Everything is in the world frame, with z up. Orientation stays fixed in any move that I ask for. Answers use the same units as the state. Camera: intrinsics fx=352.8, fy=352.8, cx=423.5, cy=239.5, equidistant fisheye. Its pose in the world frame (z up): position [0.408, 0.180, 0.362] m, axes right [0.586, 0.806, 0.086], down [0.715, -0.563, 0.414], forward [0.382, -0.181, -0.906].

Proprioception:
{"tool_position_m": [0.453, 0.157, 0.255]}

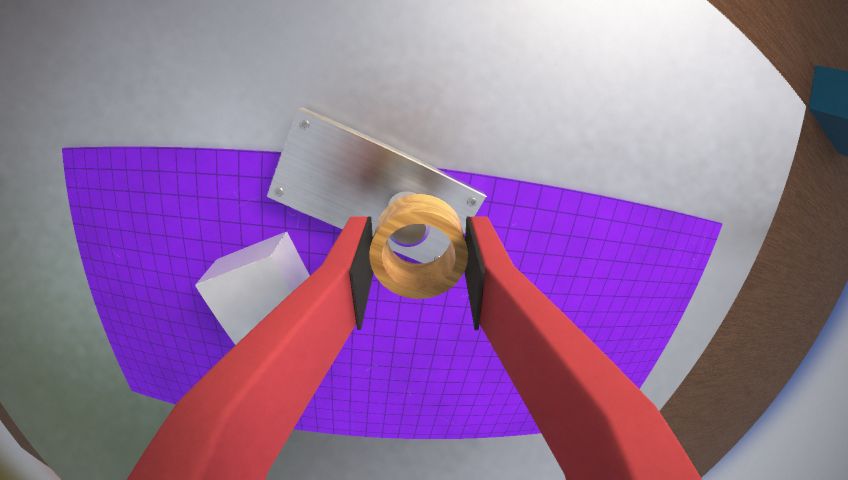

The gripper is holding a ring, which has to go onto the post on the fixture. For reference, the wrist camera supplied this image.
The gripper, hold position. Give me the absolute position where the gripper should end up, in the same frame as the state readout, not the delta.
[0.453, 0.157, 0.255]

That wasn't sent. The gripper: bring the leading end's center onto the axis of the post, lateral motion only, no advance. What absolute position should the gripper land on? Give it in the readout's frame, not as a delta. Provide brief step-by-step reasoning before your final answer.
Now at [0.453, 0.157, 0.255]
Move by [0.000, -0.004, 0.000]
x: 0.453 + 0.000 = 0.453
y: 0.157 - 0.004 = 0.153
z: 0.255 + 0.000 = 0.255
=> [0.453, 0.153, 0.255]
